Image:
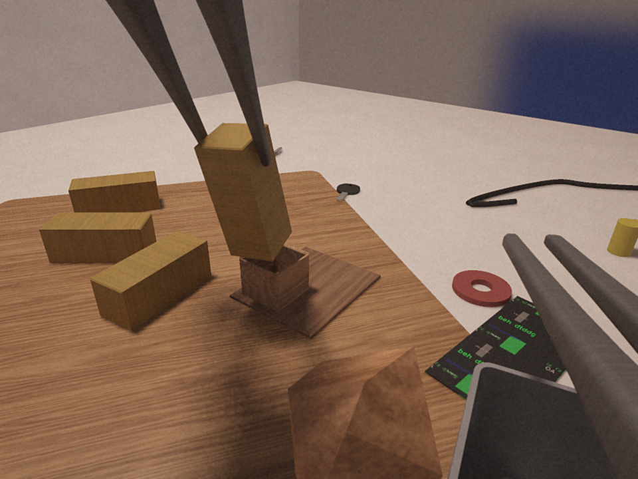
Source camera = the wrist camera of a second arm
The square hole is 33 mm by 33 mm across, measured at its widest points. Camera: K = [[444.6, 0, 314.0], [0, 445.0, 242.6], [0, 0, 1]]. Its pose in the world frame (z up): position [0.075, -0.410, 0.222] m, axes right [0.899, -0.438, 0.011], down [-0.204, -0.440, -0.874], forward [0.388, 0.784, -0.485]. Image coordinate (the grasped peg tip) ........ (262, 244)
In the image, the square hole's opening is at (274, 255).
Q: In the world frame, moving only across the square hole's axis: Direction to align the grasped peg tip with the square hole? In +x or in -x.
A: +x

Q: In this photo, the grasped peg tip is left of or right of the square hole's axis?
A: left

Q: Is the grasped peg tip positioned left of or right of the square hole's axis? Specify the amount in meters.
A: 0.0082 m left

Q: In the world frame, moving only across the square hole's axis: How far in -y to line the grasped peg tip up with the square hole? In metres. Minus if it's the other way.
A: -0.0066

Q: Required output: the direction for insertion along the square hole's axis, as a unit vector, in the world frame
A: [0.00, 0.00, -1.00]

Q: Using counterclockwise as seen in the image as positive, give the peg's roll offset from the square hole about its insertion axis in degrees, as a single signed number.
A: 15

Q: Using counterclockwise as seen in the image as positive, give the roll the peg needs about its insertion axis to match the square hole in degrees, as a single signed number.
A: -15

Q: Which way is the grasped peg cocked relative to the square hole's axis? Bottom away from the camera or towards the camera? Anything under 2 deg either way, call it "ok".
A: away

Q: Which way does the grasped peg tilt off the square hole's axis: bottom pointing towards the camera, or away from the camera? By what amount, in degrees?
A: 8 deg away

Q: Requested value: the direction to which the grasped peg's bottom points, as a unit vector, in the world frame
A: [0.21, 0.07, -0.97]

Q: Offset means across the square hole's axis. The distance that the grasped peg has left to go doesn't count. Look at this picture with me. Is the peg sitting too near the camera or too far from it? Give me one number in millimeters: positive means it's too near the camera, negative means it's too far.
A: +9.9 mm

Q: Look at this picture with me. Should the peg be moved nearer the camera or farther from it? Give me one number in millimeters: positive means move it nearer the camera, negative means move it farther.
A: -9.9 mm

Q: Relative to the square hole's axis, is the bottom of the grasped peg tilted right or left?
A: right

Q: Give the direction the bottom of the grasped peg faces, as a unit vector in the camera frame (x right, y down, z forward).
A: [0.15, 0.78, 0.61]

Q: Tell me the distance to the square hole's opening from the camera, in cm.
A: 32.6 cm

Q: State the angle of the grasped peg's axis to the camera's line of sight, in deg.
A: 54

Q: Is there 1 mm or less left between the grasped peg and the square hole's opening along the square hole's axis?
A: no

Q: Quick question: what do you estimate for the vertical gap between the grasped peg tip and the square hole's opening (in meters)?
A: 0.0155

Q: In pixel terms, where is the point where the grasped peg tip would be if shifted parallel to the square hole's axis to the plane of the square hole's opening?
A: (263, 263)
